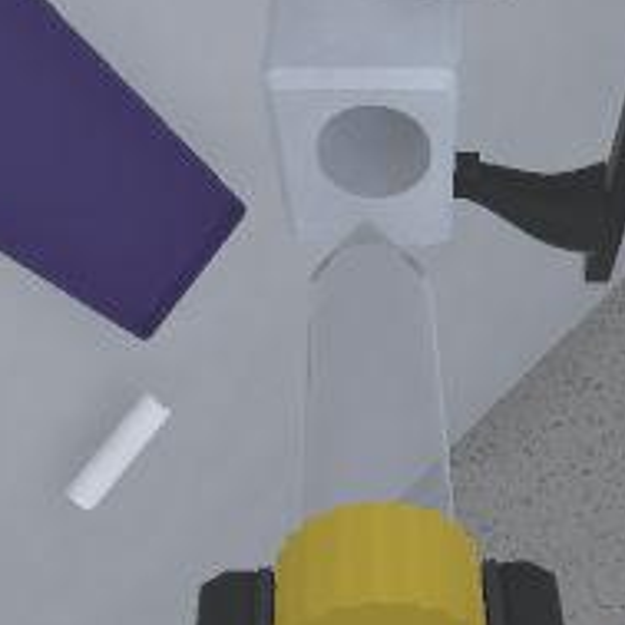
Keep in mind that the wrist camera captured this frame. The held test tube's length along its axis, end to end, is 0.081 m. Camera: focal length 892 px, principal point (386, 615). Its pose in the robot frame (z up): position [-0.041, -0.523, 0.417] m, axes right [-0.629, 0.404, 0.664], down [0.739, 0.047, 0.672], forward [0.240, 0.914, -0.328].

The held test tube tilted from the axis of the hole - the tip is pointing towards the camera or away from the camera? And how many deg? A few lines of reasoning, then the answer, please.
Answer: If it were straight, the held test tube would be seen about 49° from end-on
It's seen about 33° from end-on
Its rear end leans 49 - 33 = 16° towards the camera, so its tip points away from the camera
So: away, 16 deg
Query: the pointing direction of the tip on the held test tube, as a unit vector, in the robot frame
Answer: [-0.46, 0.46, -0.76]
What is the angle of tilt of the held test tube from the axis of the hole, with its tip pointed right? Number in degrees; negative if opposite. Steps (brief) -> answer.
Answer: Tip at (366, 233)
50 mm back along its center line: (374, 459)
If it were straight, that would be at (353, 517)
The difference has a component of 17.5 px right
At about 7.27 px/mm, that's 17.5 / 7.27 = 2.4 mm
Its rear end leans asin(2.4 / 50) = 3° that way, so its tip points left
So: -3
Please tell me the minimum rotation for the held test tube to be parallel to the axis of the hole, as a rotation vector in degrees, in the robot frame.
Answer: [-8, 10, 11]
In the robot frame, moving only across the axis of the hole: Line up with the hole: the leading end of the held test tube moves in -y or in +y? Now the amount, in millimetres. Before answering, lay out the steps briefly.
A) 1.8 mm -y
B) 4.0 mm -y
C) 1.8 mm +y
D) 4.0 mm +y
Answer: Move right ≈ 0.5 mm, along [-0.58, 0.44, 0.68]
Move away from the camera ≈ 4.4 mm, along [0.48, 0.86, -0.14]
y: 0.5 × 0.44 + 4.4 × 0.86 = 4.0 mm
So: D
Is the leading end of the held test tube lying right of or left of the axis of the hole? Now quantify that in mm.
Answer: left, 0.5 mm
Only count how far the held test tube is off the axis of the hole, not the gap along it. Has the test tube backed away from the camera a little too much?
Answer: No
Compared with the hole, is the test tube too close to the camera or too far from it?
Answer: Too close
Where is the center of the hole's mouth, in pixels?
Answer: (373, 154)
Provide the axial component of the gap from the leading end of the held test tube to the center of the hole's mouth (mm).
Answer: 20.6 mm
